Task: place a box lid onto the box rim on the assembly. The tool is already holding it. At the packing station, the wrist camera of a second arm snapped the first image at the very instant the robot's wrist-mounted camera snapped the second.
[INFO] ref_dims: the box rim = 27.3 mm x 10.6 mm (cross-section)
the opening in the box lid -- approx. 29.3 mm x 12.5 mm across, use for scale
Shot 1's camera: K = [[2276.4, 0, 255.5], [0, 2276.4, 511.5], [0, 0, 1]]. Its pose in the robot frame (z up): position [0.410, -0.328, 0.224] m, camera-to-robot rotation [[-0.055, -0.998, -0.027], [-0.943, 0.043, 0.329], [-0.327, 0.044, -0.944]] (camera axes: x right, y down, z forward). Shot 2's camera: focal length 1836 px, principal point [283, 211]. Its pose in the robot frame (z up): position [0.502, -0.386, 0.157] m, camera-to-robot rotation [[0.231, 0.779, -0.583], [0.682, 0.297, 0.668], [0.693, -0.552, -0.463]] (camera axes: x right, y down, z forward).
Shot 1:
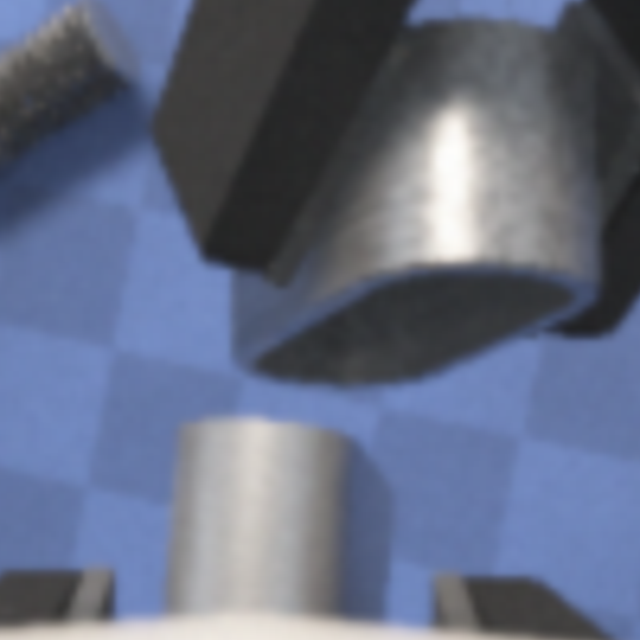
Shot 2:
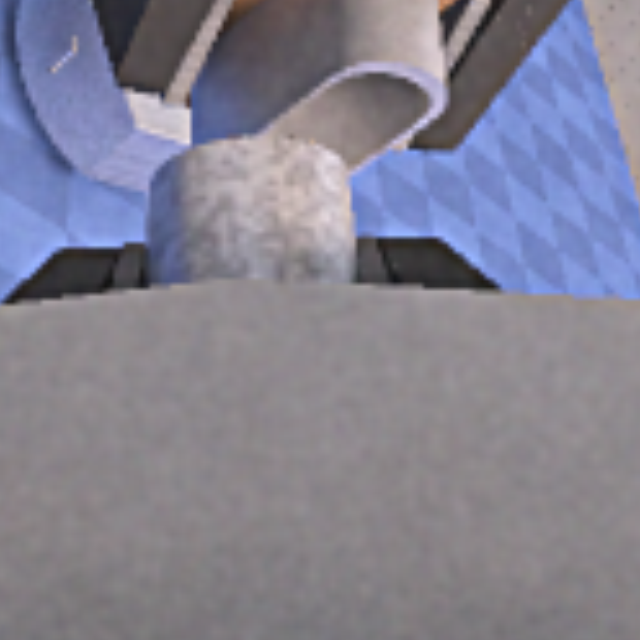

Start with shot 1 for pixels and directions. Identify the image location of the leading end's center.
[404, 333]
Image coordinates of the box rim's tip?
[292, 464]
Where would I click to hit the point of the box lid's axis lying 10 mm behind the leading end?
[403, 181]
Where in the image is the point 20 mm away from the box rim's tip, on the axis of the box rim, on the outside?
[316, 152]
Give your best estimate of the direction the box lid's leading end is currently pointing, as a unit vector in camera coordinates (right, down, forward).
[-0.01, 0.98, -0.18]
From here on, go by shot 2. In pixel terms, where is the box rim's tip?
[315, 148]
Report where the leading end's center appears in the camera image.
[241, 234]
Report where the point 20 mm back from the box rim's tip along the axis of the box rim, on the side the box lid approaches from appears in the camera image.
[326, 362]
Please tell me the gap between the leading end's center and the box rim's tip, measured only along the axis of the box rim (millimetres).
9.1
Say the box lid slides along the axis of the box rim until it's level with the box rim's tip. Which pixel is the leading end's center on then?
[238, 140]
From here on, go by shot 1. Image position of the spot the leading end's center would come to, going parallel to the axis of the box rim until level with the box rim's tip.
[394, 476]
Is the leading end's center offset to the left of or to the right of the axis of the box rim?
right
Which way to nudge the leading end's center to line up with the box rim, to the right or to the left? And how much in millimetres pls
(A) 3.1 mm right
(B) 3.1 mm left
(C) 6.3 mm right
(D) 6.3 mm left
D
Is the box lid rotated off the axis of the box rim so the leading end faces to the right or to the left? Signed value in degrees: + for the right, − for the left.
4
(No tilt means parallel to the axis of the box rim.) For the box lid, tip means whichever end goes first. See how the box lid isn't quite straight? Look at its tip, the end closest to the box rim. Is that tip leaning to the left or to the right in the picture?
Right
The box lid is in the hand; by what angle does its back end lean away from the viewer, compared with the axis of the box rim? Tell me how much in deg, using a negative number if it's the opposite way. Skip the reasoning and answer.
2
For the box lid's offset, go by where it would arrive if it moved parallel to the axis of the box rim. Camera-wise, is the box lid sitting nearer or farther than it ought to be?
farther
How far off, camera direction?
1.7 mm too far from the camera.
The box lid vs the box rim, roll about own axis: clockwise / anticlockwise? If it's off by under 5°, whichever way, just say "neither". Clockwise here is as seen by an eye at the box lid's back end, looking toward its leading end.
anticlockwise
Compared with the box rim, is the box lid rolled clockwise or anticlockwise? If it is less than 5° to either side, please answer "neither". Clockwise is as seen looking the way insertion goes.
anticlockwise
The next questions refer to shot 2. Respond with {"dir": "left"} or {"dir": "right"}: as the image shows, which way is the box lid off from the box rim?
{"dir": "left"}
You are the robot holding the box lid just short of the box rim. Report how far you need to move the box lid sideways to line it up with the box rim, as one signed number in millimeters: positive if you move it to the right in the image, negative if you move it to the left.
+6.3 mm
